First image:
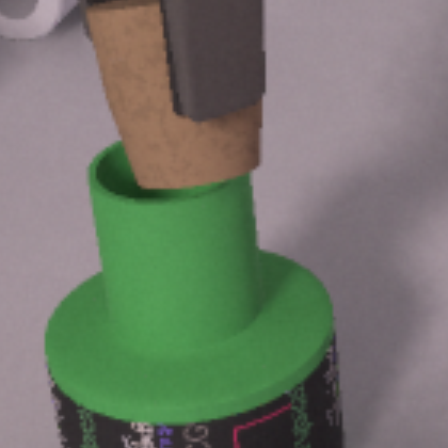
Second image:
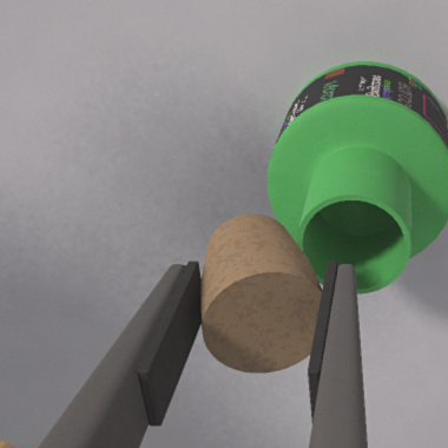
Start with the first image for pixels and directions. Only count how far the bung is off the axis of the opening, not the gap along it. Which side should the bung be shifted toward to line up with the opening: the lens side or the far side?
the far side

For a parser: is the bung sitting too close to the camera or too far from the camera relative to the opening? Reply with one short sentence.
It is too close to the camera.

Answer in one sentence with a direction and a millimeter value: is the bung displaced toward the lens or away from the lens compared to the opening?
It is displaced 23 mm toward the lens.

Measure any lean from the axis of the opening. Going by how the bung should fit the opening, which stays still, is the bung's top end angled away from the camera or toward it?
The top end is angled 17 degrees away from the camera.

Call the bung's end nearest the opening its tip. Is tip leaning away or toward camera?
toward

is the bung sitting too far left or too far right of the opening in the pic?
too far right

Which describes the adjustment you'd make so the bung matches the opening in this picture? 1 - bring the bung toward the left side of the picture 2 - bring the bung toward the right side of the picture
1

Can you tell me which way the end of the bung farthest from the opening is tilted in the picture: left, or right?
Left
